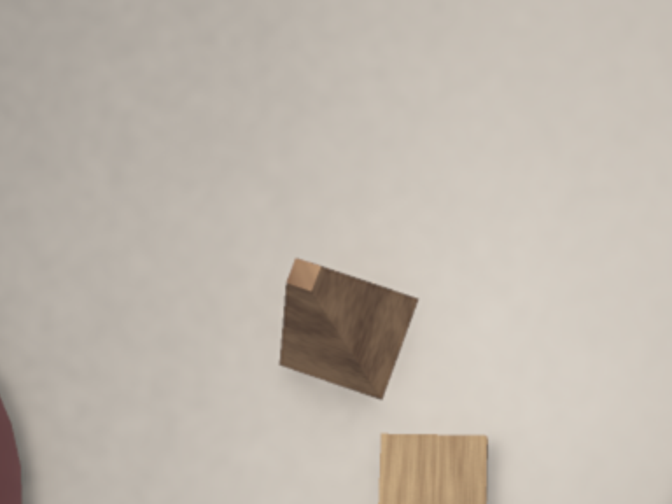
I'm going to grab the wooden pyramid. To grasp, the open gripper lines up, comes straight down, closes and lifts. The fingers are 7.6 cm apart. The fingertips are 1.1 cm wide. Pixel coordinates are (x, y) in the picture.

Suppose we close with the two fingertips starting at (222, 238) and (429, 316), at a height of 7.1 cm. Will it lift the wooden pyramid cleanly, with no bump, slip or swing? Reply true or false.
true
